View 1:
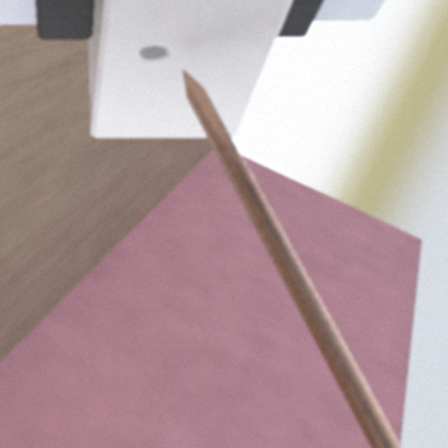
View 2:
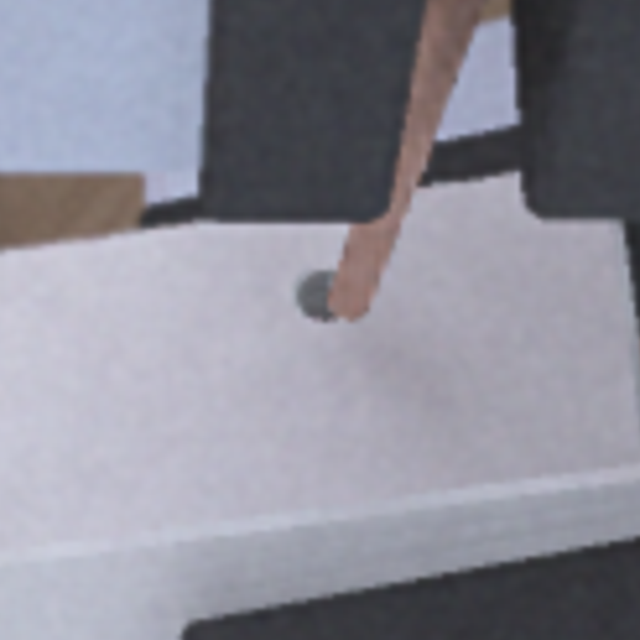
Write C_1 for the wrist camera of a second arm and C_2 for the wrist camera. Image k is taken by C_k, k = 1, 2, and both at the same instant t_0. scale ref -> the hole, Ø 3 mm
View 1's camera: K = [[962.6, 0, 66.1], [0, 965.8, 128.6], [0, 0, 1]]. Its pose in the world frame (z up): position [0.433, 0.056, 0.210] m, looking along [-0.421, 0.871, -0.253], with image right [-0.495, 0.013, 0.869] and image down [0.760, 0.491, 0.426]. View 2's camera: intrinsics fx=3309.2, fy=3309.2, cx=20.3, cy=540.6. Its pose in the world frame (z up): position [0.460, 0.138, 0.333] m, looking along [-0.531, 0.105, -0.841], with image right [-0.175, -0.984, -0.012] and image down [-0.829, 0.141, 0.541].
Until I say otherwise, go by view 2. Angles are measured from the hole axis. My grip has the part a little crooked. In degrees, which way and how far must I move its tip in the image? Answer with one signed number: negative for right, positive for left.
-7°

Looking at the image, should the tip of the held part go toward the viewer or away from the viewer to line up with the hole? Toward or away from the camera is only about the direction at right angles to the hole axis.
away

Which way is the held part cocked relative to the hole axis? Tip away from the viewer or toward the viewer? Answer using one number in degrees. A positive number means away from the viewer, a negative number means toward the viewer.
20

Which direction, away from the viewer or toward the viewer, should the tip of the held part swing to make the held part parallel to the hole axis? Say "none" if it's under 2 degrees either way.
toward

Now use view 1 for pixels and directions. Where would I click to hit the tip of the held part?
(183, 70)

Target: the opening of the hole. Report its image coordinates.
(153, 54)

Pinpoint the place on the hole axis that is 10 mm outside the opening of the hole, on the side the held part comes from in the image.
(158, 143)

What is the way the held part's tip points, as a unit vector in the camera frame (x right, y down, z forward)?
[-0.33, -0.76, 0.55]

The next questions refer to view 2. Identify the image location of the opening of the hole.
(325, 292)

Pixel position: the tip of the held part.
(345, 314)

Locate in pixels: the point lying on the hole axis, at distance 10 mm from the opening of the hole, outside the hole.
(297, 184)

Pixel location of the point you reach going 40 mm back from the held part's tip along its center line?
(429, 72)

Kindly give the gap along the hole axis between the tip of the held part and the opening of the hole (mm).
2.4 mm

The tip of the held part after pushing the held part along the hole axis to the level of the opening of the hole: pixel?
(351, 339)

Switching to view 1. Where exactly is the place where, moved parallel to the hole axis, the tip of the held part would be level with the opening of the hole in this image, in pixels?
(181, 49)

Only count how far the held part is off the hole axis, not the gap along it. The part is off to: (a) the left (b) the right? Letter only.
b

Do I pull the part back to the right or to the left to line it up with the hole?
left

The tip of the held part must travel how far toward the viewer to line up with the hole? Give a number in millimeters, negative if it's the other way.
-0.6
